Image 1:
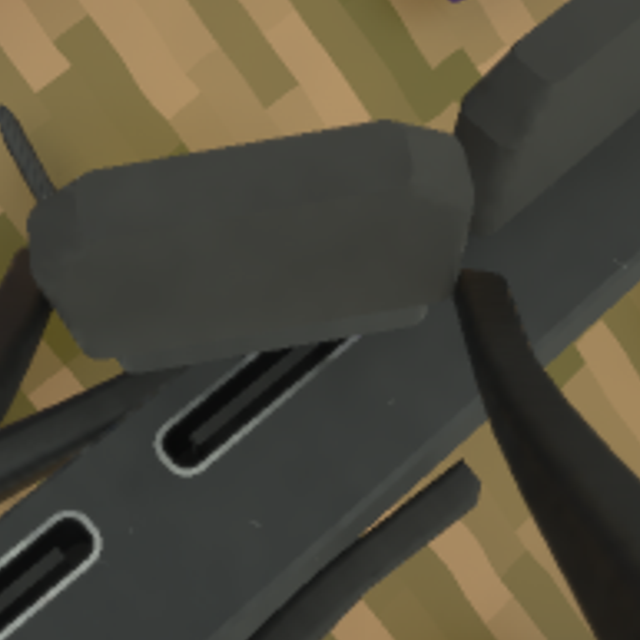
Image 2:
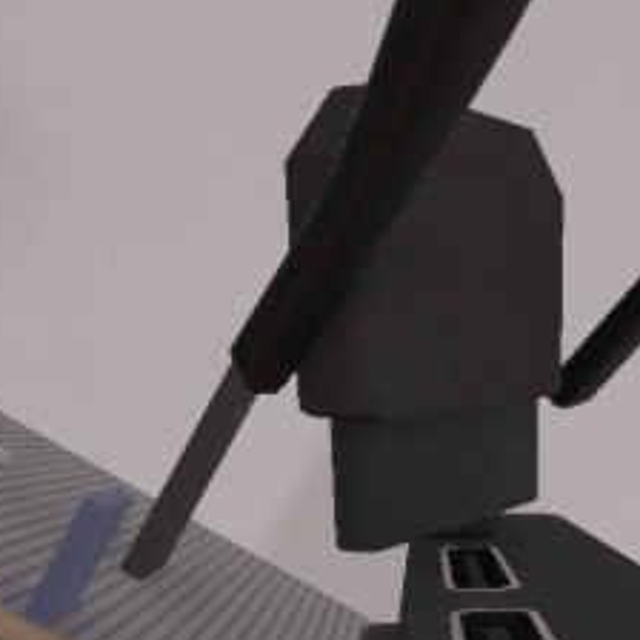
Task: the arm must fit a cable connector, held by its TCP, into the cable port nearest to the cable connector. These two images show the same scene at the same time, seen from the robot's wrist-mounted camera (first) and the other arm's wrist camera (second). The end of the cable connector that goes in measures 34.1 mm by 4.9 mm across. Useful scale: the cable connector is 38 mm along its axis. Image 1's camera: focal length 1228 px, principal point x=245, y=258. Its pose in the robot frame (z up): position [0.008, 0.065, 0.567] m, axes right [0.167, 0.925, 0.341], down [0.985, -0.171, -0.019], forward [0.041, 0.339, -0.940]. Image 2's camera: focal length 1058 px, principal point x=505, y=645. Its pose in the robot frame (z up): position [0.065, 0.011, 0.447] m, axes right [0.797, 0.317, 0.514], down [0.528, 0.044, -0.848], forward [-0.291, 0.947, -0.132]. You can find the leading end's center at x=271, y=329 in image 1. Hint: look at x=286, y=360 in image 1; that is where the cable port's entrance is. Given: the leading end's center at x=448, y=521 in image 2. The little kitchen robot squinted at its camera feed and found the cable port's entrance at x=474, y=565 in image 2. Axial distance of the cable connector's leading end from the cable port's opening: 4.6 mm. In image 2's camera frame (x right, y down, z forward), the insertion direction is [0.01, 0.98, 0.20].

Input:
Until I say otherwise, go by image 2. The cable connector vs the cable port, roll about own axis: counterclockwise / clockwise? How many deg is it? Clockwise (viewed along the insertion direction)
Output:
32.7° clockwise
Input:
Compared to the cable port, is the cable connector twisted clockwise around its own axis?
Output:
yes
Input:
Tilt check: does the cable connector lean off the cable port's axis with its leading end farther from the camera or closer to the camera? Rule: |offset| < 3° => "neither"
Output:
farther
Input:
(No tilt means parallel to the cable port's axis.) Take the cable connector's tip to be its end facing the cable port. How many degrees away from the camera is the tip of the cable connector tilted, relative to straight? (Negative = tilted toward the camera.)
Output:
5.8°
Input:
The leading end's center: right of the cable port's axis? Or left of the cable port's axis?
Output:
left
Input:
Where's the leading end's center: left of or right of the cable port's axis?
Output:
left
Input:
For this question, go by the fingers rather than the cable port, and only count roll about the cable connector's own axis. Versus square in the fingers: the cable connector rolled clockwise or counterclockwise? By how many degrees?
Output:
12.1° counterclockwise
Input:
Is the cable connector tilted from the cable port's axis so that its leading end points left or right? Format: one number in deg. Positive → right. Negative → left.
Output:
-0.2
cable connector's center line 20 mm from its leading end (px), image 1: x=258, y=262
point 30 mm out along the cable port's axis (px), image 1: x=295, y=241
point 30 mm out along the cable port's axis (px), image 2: x=470, y=263
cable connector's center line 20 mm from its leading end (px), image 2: x=445, y=319
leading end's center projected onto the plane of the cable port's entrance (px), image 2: x=449, y=565
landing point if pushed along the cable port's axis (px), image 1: x=270, y=345
